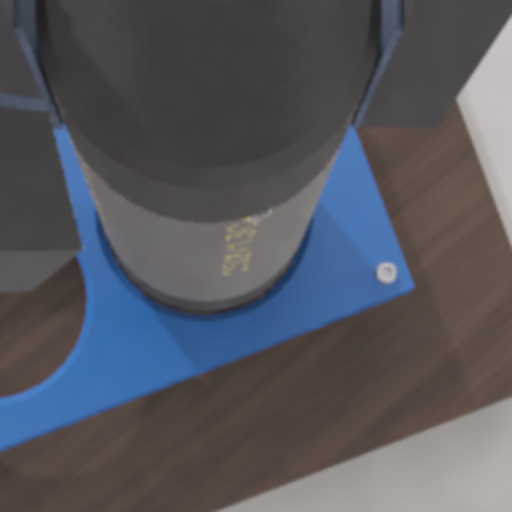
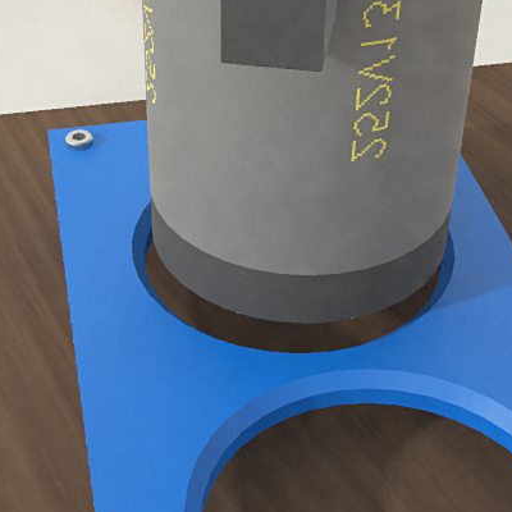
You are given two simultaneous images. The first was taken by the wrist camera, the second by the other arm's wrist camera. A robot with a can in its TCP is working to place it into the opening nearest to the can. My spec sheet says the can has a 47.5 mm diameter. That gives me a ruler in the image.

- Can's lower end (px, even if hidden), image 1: (204, 212)
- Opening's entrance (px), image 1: (204, 211)
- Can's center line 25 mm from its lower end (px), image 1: (205, 167)
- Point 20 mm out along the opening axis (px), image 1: (204, 176)
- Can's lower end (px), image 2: (297, 234)
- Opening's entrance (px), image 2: (291, 242)
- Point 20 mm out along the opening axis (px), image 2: (296, 141)
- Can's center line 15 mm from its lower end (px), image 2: (301, 158)
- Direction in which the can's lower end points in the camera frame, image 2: [0.03, 0.78, 0.63]
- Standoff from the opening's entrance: 0.0017 m
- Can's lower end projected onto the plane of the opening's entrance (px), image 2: (296, 242)
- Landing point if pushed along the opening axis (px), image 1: (204, 215)
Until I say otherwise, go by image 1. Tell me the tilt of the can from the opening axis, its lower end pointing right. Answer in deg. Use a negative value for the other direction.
-0.2
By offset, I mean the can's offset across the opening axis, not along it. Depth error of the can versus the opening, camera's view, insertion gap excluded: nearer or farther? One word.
nearer
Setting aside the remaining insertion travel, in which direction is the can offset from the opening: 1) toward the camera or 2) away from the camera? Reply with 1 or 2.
1
